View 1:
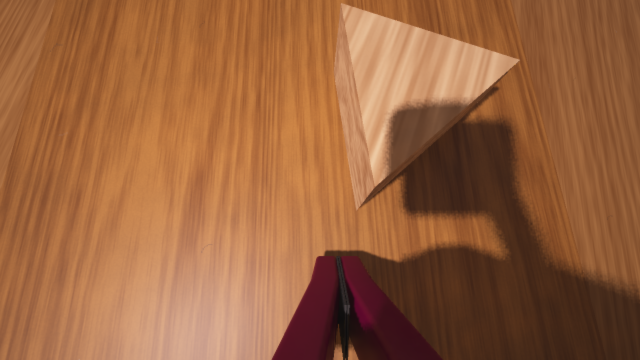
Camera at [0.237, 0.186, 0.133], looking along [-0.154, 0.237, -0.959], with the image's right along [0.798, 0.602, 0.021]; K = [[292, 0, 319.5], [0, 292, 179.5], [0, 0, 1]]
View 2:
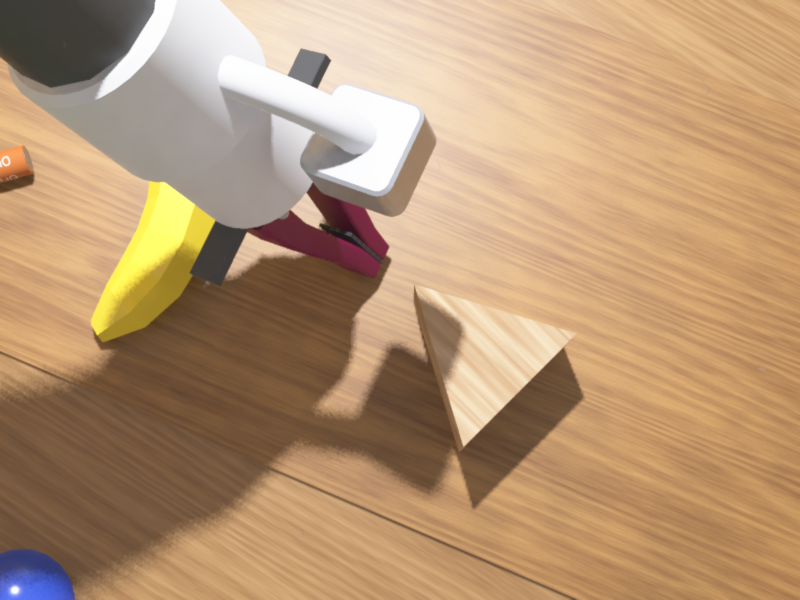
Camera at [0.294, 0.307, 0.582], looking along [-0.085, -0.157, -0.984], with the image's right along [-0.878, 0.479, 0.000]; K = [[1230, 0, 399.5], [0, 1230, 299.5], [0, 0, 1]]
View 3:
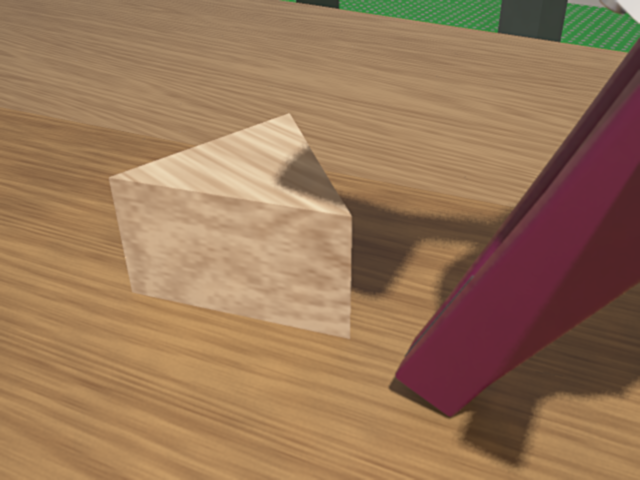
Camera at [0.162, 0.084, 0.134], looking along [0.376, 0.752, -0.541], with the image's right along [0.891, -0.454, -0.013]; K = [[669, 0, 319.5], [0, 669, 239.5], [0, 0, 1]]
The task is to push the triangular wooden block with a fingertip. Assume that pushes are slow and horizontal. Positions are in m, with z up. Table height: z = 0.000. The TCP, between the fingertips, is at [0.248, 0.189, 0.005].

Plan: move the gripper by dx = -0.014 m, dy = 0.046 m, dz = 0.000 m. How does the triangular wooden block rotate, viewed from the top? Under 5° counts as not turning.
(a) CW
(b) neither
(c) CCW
b
